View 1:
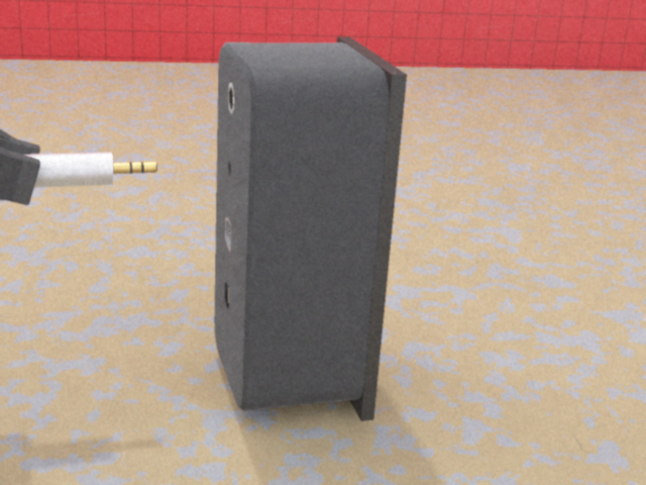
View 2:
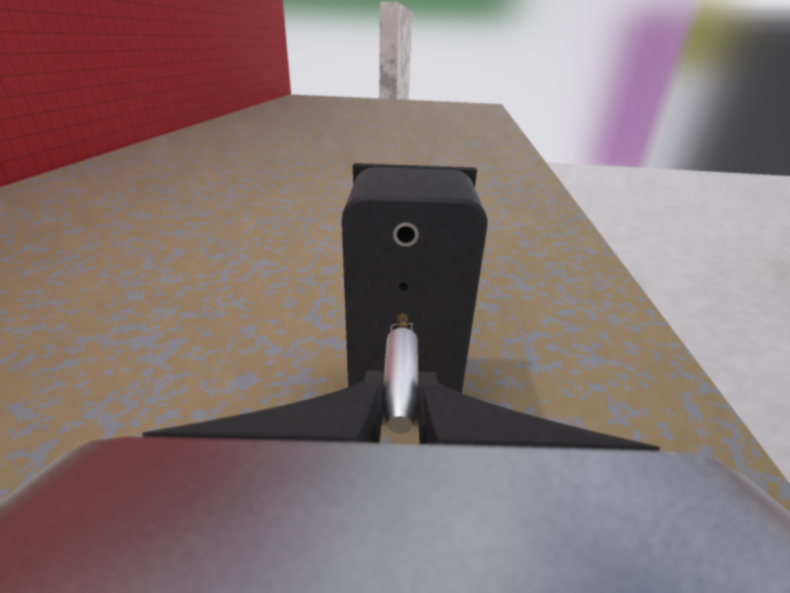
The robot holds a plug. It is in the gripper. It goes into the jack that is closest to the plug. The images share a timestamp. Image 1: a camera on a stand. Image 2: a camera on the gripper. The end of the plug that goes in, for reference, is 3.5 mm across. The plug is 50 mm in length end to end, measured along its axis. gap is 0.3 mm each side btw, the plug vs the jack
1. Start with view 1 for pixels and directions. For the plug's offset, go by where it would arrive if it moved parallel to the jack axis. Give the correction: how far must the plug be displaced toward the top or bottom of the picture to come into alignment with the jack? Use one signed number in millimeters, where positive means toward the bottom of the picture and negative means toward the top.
+1 mm

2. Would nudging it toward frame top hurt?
Yes
